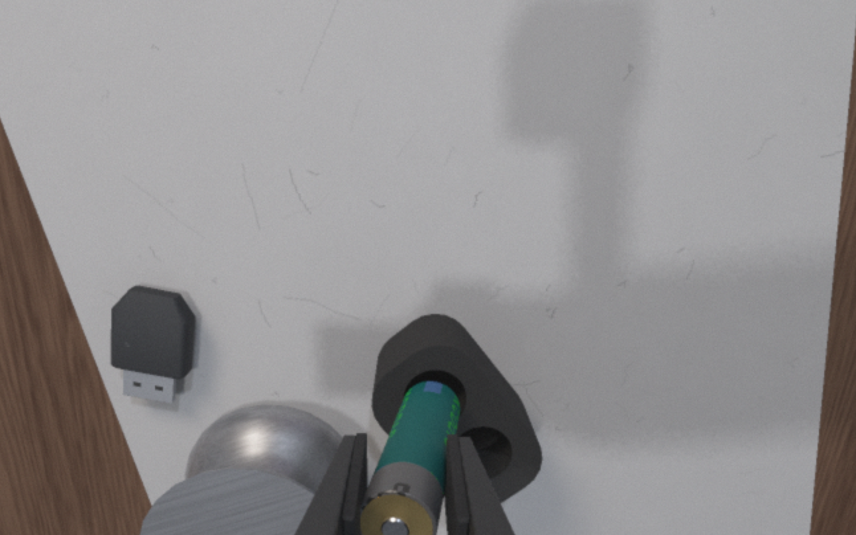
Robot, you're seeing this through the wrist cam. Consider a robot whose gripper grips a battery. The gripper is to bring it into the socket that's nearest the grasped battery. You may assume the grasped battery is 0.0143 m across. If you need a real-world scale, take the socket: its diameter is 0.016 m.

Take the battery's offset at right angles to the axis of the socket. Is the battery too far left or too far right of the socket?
left
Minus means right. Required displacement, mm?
-1.0 mm
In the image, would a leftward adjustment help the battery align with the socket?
No
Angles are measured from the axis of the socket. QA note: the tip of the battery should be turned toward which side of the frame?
Left
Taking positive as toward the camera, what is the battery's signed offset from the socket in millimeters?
-0.7 mm
